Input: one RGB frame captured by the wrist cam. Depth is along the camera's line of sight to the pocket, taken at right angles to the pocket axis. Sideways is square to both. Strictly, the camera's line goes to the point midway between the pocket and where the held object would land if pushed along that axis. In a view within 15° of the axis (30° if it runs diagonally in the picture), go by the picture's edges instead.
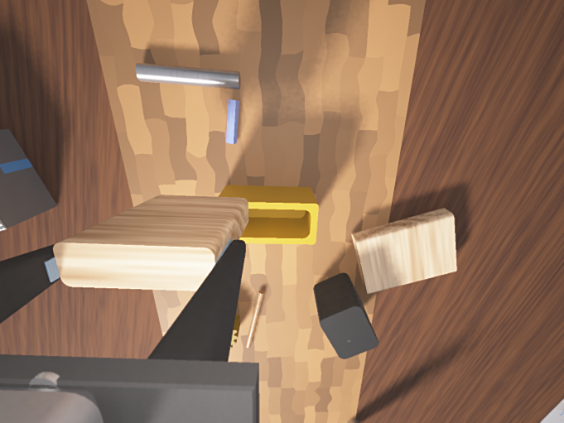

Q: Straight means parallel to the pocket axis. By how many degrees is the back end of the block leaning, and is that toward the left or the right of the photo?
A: 4°, toward the left.

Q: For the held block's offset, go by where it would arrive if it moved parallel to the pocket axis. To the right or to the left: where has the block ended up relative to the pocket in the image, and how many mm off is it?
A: To the left, 41.4 mm

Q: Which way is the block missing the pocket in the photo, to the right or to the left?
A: It's missing it to the left.

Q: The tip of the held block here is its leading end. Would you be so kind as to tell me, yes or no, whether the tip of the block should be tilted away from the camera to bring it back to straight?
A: No

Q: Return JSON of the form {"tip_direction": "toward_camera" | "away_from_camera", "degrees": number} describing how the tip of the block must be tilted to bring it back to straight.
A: {"tip_direction": "toward_camera", "degrees": 3}
